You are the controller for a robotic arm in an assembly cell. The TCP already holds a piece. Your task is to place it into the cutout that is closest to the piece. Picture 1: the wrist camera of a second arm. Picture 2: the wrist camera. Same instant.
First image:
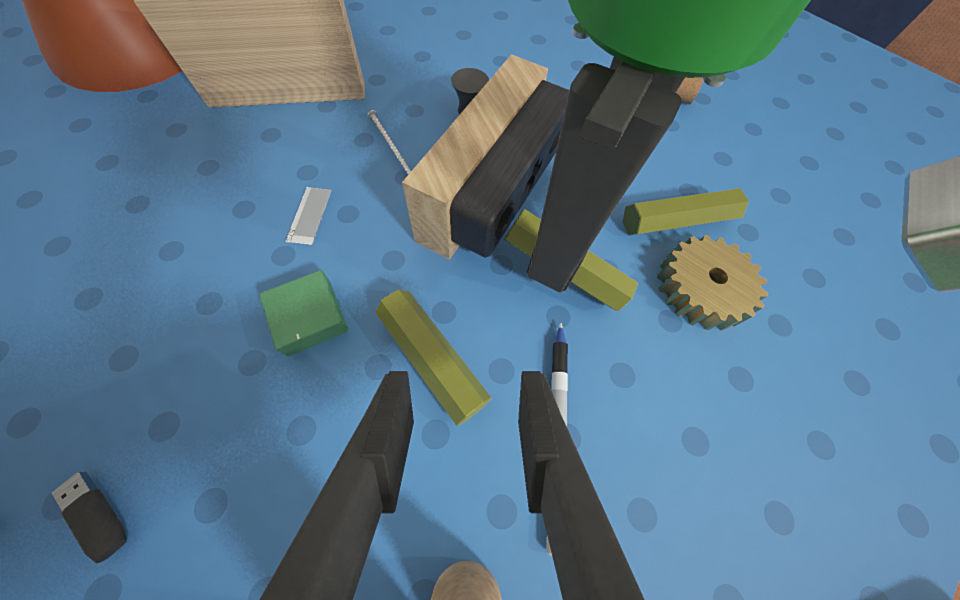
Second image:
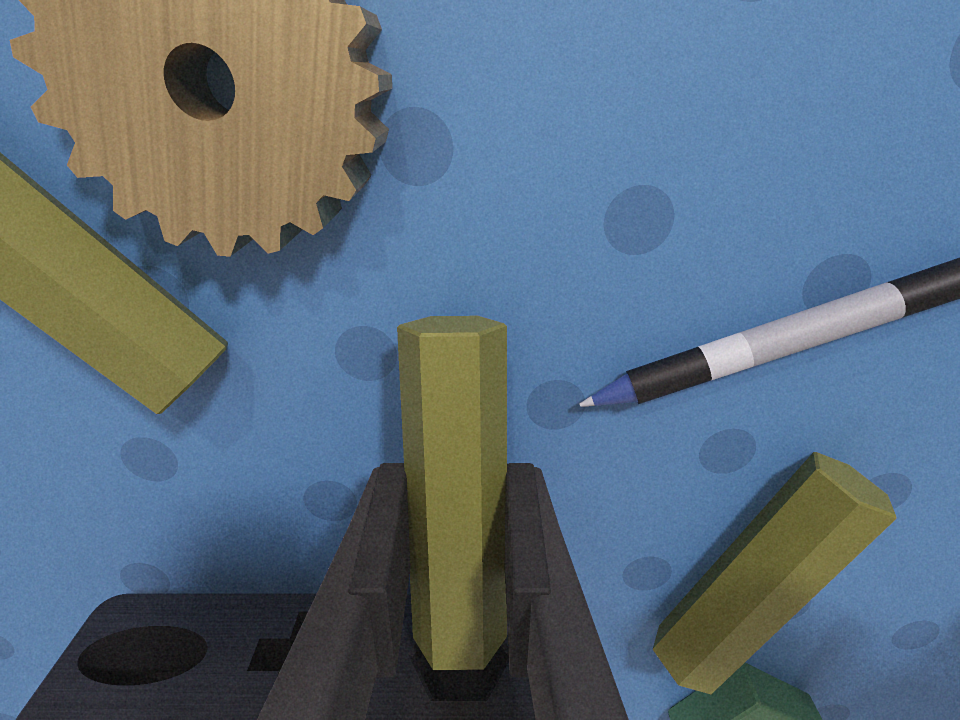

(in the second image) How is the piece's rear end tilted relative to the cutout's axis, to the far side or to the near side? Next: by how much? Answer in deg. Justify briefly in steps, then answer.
Tip at [460, 639]
50 mm back along its center line: [455, 449]
If it were straight, that would be at [455, 480]
The difference has a component of 35.6 px to the far side
At about 3.03 px/mm, that's 35.6 / 3.03 = 11.7 mm
Its rear end leans asin(11.7 / 50) = 14° that way, so its tip points to the near side
So: 14° to the far side

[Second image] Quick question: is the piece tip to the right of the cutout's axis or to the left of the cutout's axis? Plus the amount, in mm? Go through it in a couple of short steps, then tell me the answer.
Tip at [460, 639], cutout at [460, 654]
Gap along the axis ≈ 5.8 mm
Pushed straight in, it lands at [460, 654]
Its miss has a component of 0.0 px left
Scale that way ≈ 4.02 px/mm
Offset = 0.0 / 4.02 = 0.0 mm
So: 0.0 mm

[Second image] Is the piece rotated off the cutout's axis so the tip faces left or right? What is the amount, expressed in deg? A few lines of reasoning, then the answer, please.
Tip at [460, 639]
50 mm back along its center line: [455, 449]
If it were straight, that would be at [455, 480]
The difference has a component of 0.2 px right
At about 4.74 px/mm, that's 0.2 / 4.74 = 0.0 mm
Its rear end leans asin(0.0 / 50) = 0° that way
So: 0°

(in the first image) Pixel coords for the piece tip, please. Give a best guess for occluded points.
[513, 224]

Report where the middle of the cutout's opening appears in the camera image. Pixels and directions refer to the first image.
[504, 220]

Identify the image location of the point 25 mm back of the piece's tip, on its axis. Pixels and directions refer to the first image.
[549, 247]

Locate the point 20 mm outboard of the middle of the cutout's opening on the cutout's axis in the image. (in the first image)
[535, 234]

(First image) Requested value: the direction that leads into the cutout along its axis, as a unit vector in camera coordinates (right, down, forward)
[-0.87, -0.46, 0.17]

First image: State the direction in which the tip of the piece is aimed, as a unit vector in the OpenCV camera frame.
[-0.85, -0.53, -0.06]

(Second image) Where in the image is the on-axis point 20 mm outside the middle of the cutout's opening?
[458, 600]

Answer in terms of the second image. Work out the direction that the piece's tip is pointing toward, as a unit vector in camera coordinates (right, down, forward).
[0.01, 0.97, 0.25]

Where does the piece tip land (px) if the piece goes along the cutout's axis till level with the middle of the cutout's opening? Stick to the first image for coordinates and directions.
[504, 220]
